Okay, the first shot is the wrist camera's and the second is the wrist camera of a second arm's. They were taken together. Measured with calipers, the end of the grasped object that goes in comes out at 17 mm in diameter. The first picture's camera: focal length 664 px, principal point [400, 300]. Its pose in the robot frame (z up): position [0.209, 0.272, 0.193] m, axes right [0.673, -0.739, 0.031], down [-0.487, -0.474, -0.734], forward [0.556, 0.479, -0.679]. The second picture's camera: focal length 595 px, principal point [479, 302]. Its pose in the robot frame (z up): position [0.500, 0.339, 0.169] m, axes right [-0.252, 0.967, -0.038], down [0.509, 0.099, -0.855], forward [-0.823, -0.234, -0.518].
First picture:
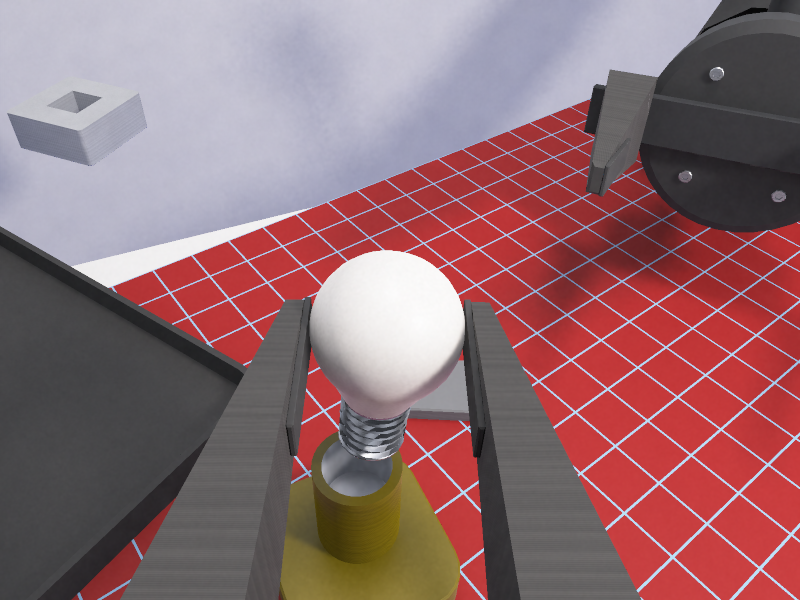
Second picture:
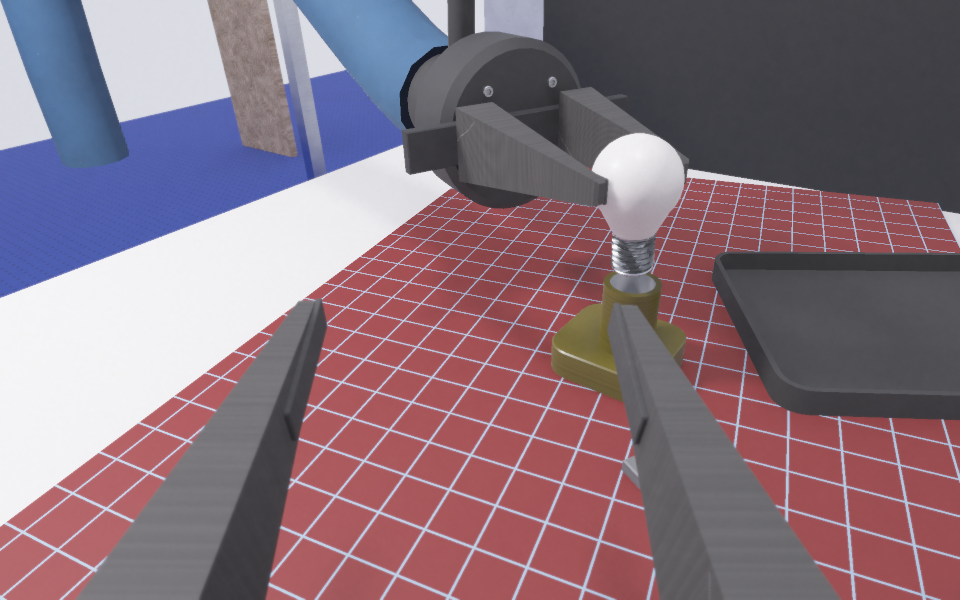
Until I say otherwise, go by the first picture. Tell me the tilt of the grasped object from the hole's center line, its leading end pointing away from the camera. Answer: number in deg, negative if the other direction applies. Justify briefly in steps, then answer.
Leading end at [370, 434]
50 mm back along its center line: [394, 282]
If it were straight, that would be at [371, 286]
The difference has a component of 4.6 px further from the camera
At about 3.29 px/mm, that's 4.6 / 3.29 = 1.4 mm
Its top leans asin(1.4 / 50) = 2° that way, so its leading end points nearer to the camera
So: -2
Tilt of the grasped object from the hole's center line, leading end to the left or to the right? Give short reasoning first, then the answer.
Leading end at [370, 434]
50 mm back along its center line: [394, 282]
If it were straight, that would be at [371, 286]
The difference has a component of 23.7 px to the right
At about 4.96 px/mm, that's 23.7 / 4.96 = 4.8 mm
Its top leans asin(4.8 / 50) = 6° that way, so its leading end points to the left
So: Left
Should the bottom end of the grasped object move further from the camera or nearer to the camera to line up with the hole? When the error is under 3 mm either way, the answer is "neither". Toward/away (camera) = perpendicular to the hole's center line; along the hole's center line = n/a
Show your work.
The first picture: leading end at [370, 434], hole at [357, 464]
The second picture: leading end at [632, 266], hole at [632, 282]
Let g be the gap along the axis, d the offset away from the first picture's camera, and s the offset to the right in the first picture
s ≈ 3.6 mm
In the first picture it looks 7.1 mm out along the axis: 0.55 g + 0.84 d - 0.02 s = 7.1
In the second picture it looks 6.4 mm out along the axis: 0.88 g - 0.34 d - 0.35 s = 6.4
Solving: g = 9.6 mm, d = 2.3 mm
So: neither
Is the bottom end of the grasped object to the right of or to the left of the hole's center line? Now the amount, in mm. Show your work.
Leading end at [370, 434], hole at [357, 464]
Gap along the axis ≈ 9.6 mm
Pushed straight in, it lands at [370, 456]
Its miss has a component of 13.9 px to the right
Scale that way ≈ 3.85 px/mm
Offset = 13.9 / 3.85 = 3.6 mm
So: Right, 3.6 mm
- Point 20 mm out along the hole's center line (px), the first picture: [355, 417]
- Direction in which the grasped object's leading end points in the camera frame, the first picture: [-0.12, 0.75, 0.65]
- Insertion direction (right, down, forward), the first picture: [-0.03, 0.73, 0.68]
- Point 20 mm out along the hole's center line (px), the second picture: [637, 238]
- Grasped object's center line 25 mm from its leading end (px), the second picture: [635, 210]
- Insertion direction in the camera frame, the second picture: [0.04, 0.85, 0.52]
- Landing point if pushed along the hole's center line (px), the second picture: [629, 287]
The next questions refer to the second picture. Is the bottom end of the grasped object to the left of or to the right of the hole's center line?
Left
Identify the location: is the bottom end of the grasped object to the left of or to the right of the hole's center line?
Left
